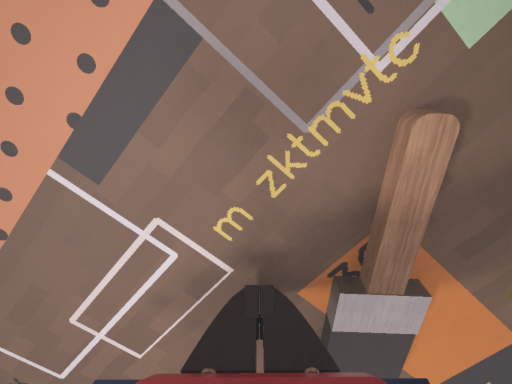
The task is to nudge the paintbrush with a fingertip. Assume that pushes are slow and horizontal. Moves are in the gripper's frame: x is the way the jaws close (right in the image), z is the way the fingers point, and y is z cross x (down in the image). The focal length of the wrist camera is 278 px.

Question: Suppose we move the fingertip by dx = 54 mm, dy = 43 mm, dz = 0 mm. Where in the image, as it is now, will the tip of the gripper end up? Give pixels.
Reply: [352, 351]

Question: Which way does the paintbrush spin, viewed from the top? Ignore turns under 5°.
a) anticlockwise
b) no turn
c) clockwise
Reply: a
